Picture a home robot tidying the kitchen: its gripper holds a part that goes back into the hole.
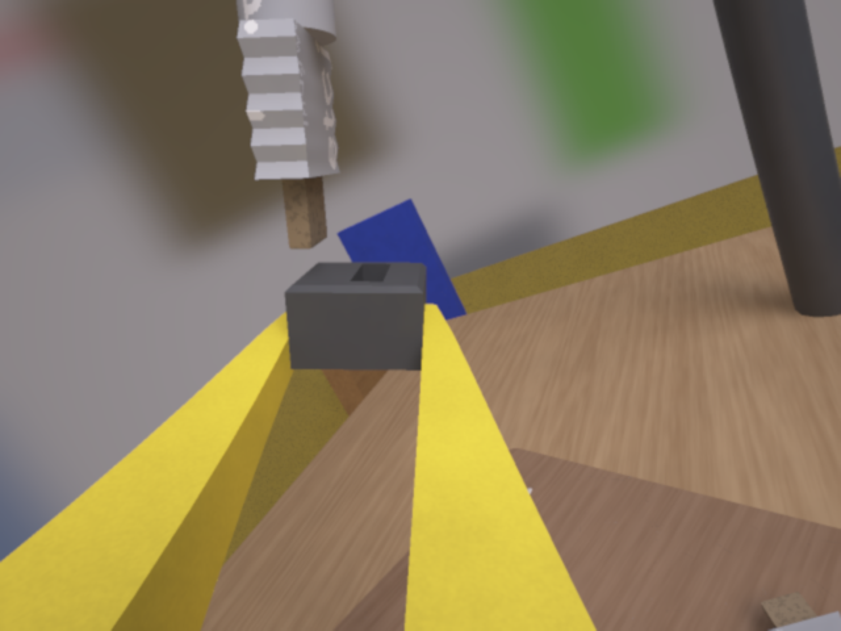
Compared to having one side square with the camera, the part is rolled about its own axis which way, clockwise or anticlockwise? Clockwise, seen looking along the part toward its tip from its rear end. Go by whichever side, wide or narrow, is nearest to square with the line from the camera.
Clockwise
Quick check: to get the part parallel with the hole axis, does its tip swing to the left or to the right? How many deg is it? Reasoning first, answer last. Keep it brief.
Tip at [309, 243]
50 mm back along its center line: [289, 32]
If it were straight, that would be at [295, 31]
The difference has a component of 6.7 px to the left
At about 4.36 px/mm, that's 6.7 / 4.36 = 1.5 mm
Its rear end leans asin(1.5 / 50) = 2° that way, so its tip points to the right
Final answer: 2° left
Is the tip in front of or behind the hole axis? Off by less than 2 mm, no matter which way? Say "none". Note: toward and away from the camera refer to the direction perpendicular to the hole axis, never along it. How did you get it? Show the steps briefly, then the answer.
Tip at [309, 243], hole at [371, 272]
Gap along the axis ≈ 7.3 mm
Pushed straight in, it lands at [311, 270]
Its miss has a component of 3.9 px away from the viewer
Scale that way ≈ 0.79 px/mm
Offset = 3.9 / 0.79 = 4.9 mm
Final answer: Behind
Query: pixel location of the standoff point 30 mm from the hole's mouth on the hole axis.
[368, 153]
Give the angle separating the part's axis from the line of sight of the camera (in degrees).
81
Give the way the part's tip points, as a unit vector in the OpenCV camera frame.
[0.03, 0.96, 0.29]
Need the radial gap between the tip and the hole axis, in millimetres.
16.6
